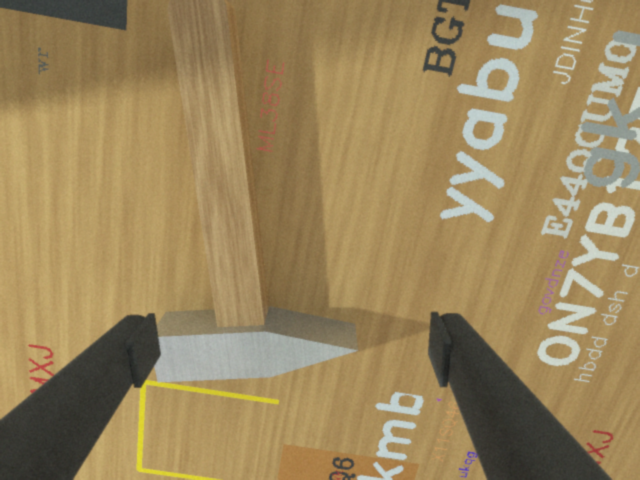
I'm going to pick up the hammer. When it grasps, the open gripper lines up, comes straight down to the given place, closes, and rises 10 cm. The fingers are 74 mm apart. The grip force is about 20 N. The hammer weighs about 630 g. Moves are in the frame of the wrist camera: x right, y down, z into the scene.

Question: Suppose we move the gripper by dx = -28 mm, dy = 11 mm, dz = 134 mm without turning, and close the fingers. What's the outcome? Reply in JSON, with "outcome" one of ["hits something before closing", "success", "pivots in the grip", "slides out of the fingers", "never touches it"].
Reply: {"outcome": "success"}

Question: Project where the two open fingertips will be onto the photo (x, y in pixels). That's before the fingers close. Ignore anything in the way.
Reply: [192, 304] and [323, 304]

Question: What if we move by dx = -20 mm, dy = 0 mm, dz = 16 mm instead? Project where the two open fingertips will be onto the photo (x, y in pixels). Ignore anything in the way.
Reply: [114, 323] and [352, 321]

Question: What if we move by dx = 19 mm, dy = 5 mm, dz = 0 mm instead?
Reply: [226, 351] and [497, 350]

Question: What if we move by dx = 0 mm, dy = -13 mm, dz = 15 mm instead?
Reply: [175, 282] and [417, 281]

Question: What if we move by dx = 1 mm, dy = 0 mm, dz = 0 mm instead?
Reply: [162, 333] and [432, 332]

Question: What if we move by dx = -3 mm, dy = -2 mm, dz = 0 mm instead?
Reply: [146, 326] and [416, 325]

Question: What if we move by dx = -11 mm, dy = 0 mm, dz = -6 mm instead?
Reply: [109, 338] and [392, 337]

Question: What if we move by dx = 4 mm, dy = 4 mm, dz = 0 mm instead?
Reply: [174, 347] and [445, 346]

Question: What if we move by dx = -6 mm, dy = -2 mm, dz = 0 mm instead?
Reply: [135, 328] and [406, 327]
